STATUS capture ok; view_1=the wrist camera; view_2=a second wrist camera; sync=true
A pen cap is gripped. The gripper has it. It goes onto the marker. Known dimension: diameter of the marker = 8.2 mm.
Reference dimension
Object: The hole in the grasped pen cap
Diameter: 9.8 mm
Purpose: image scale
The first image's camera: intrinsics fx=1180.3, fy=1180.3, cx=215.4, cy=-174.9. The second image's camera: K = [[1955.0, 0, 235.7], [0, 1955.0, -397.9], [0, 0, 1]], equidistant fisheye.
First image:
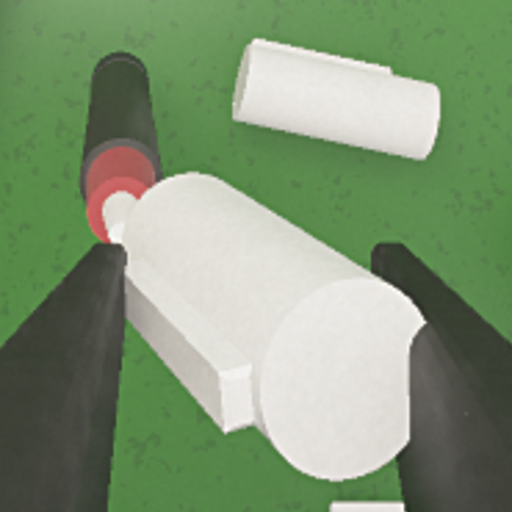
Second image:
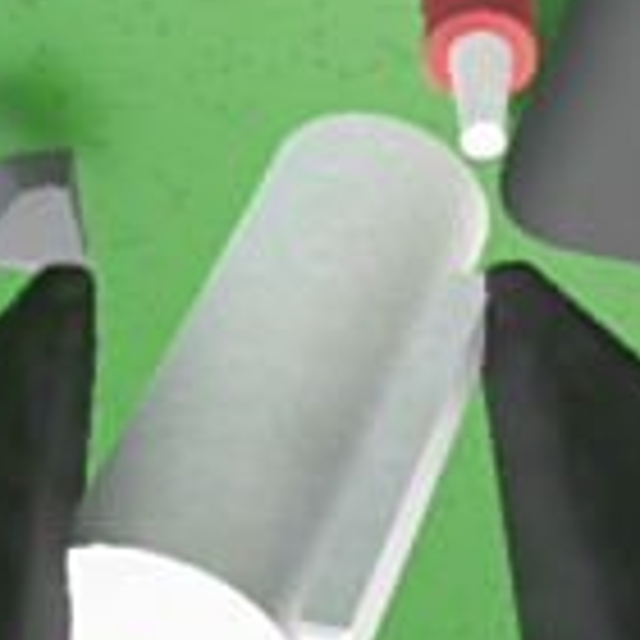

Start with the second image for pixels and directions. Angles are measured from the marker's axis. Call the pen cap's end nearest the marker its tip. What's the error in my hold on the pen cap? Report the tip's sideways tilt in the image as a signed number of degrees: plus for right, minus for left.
15.9°
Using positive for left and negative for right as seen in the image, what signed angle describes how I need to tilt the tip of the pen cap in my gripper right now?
15.9°
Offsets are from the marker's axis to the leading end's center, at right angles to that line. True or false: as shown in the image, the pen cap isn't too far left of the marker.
False
